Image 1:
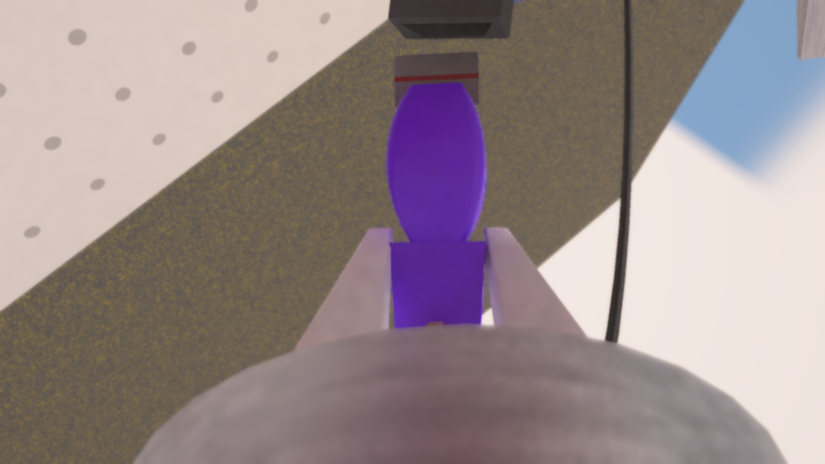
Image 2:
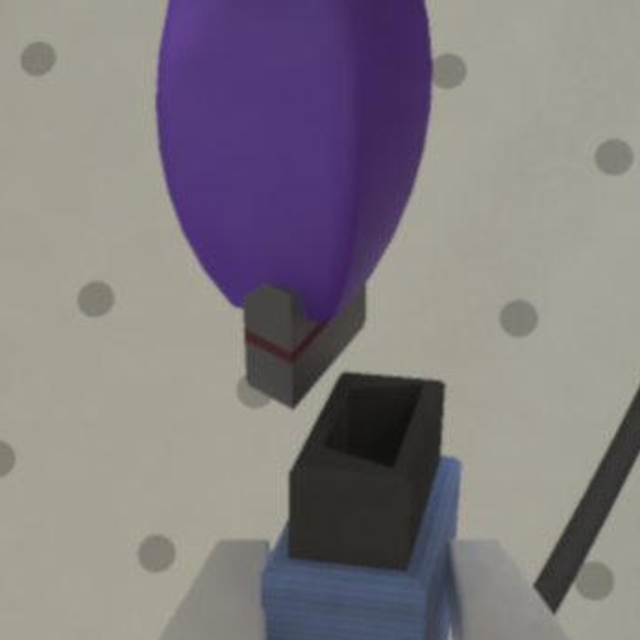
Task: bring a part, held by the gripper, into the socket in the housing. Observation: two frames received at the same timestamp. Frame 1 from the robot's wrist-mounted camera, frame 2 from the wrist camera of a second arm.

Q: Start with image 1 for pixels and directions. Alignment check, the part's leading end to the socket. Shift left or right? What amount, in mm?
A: 1.4 mm right
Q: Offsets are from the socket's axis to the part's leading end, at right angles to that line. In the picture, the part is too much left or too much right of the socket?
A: Too much left
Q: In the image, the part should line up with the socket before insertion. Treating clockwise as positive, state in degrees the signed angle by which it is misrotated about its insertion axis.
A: +10.8°
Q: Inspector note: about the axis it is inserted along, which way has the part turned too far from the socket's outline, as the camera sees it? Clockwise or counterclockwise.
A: clockwise
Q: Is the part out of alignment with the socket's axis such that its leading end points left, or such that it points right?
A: Left
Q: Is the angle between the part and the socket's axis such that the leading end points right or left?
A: Left
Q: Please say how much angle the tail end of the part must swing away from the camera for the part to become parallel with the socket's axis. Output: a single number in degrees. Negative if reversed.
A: 2.2
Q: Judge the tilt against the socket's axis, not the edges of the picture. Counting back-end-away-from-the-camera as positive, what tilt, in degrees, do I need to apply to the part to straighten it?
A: 2.2 degrees
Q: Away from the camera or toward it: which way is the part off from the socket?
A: away
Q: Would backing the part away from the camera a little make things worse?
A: Yes
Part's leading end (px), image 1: [437, 58]
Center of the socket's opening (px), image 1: [449, 30]
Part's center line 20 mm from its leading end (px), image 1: [438, 174]
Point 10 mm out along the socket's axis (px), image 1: [441, 91]
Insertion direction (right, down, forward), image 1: [0.12, -0.99, 0.06]
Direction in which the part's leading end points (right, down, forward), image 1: [0.00, -1.00, 0.10]
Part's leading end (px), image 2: [302, 362]
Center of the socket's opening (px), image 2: [372, 420]
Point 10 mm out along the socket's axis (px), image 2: [378, 281]
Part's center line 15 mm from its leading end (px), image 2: [299, 158]
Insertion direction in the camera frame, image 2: [-0.02, 0.88, 0.47]
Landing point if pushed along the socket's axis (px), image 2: [302, 395]
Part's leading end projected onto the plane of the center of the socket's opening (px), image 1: [439, 43]
